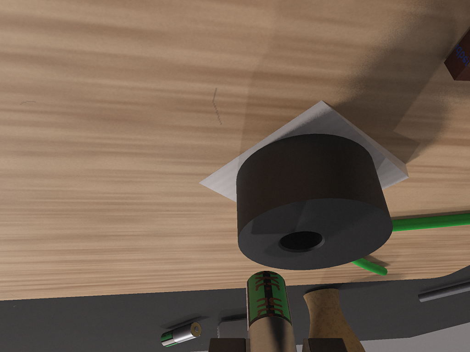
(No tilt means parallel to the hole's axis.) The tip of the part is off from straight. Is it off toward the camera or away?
away
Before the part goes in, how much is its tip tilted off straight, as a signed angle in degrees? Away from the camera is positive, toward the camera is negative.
+27°
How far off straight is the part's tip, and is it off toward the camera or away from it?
27°, away from the camera
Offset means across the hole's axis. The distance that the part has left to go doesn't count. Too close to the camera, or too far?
Too far.
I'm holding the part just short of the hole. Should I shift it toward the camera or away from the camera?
I should shift it toward the camera.
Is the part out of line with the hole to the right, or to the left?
left
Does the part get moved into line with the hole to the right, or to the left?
right
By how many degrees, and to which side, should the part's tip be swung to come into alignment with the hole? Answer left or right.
3 degrees, right
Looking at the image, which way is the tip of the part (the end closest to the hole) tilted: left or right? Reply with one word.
left
